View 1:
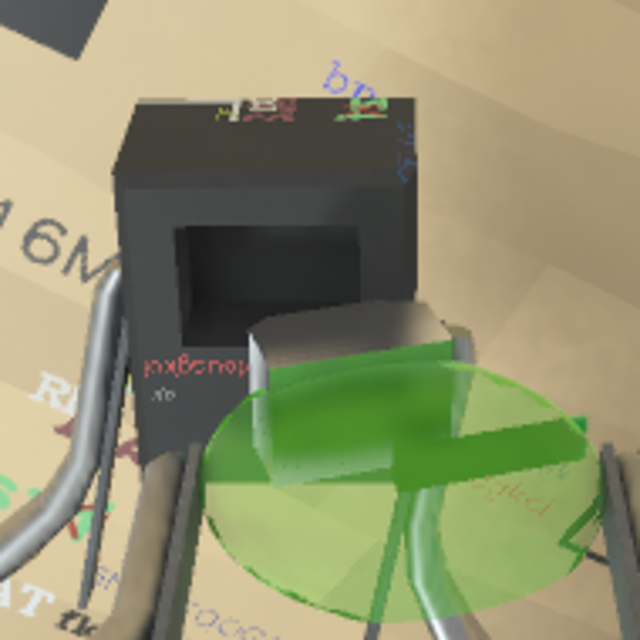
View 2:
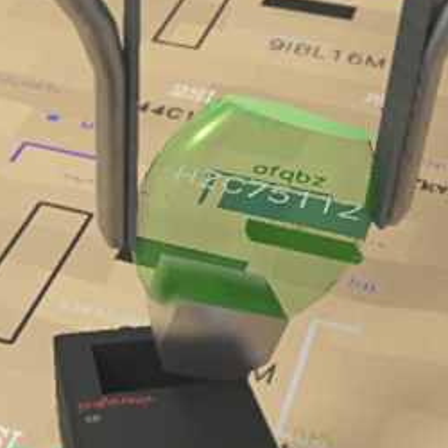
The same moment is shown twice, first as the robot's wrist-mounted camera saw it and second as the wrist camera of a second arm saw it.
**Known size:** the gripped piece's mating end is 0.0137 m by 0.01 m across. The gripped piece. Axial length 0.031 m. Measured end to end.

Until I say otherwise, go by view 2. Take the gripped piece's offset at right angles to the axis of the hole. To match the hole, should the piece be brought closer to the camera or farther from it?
Farther
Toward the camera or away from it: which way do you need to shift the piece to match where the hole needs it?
Away
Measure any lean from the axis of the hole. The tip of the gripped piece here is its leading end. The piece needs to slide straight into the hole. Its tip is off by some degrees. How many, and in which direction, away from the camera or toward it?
4 degrees, toward the camera.
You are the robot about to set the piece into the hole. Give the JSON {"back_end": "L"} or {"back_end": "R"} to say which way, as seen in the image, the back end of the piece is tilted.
{"back_end": "R"}
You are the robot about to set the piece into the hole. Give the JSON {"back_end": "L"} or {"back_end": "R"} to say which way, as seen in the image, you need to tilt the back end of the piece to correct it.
{"back_end": "L"}
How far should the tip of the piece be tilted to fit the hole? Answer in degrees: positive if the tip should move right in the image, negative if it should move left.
+18°
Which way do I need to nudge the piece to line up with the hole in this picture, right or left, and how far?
Left, 5.0 mm
